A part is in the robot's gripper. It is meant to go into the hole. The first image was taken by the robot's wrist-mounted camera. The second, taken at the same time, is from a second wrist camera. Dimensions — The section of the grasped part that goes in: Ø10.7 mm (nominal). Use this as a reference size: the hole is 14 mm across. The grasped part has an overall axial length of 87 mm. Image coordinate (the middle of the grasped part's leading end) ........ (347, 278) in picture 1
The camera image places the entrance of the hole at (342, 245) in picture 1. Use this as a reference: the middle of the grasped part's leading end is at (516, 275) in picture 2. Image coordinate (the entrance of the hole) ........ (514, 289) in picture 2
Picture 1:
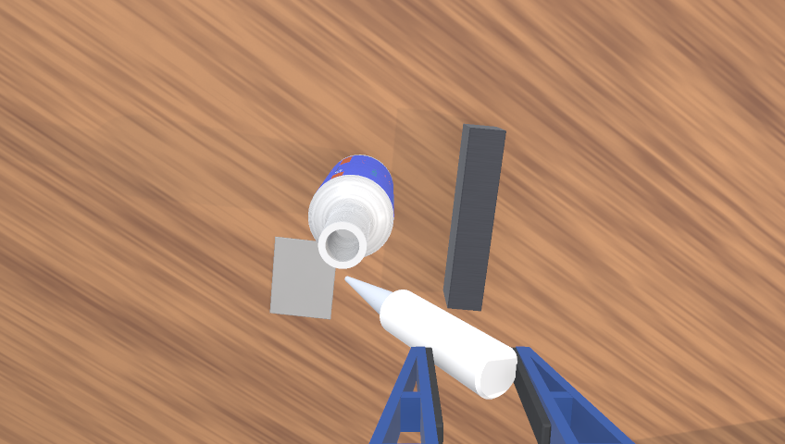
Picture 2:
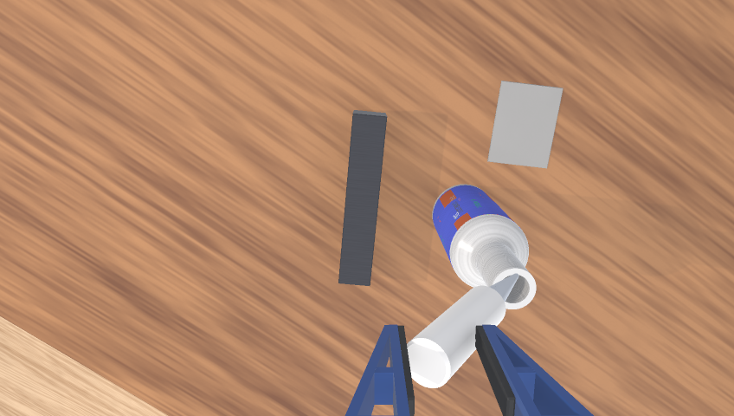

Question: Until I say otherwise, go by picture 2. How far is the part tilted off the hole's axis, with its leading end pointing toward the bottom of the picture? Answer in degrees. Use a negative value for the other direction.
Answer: +1

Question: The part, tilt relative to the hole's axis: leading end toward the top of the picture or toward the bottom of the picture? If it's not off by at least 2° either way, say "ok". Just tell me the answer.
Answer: ok

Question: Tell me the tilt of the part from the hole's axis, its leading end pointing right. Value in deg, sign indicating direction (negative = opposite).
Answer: +32

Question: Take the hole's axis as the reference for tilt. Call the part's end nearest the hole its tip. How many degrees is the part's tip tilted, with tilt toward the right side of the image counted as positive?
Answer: 32°

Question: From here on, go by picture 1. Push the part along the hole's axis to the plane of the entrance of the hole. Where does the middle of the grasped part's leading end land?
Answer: (349, 270)

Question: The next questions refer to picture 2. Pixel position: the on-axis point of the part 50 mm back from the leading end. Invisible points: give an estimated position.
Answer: (472, 318)

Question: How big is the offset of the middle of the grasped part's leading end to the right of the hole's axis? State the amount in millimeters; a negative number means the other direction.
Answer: -2.6

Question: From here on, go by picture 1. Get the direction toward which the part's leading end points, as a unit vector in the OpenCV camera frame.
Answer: [-0.54, -0.21, 0.82]

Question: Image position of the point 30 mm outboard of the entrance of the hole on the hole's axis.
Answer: (335, 269)

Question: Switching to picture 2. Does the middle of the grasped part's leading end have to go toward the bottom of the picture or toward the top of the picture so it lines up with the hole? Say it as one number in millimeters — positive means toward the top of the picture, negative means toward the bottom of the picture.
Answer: -10.6

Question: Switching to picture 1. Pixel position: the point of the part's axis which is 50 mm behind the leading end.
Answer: (419, 324)

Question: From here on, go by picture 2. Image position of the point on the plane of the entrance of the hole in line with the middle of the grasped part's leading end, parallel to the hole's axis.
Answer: (509, 266)

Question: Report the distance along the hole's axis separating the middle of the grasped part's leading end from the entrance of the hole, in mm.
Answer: 10.5 mm

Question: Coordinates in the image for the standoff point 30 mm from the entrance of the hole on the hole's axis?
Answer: (534, 318)
